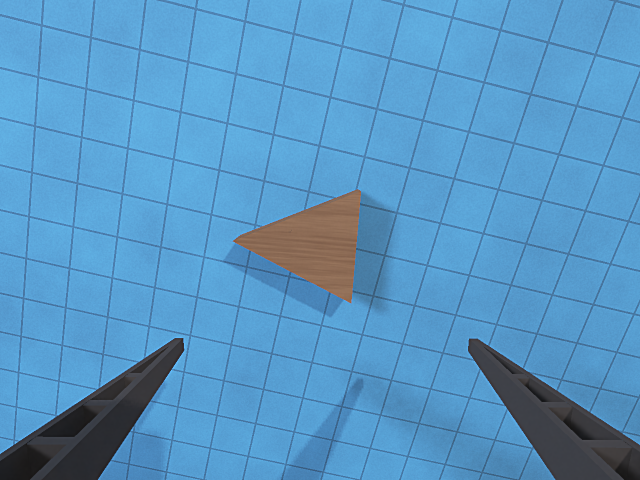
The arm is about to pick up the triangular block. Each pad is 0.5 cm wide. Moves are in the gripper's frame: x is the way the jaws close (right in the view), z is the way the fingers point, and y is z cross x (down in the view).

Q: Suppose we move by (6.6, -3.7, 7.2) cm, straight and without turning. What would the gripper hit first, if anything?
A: The triangular block

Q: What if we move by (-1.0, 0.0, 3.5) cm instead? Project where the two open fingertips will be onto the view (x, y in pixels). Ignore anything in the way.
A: (192, 305) and (413, 305)

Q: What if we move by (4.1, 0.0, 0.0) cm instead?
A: (298, 344) and (585, 344)

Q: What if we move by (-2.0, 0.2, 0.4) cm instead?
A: (133, 343) and (407, 344)

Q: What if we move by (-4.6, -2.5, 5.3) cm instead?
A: (130, 245) and (334, 244)

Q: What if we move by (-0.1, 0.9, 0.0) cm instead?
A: (183, 367) and (463, 368)
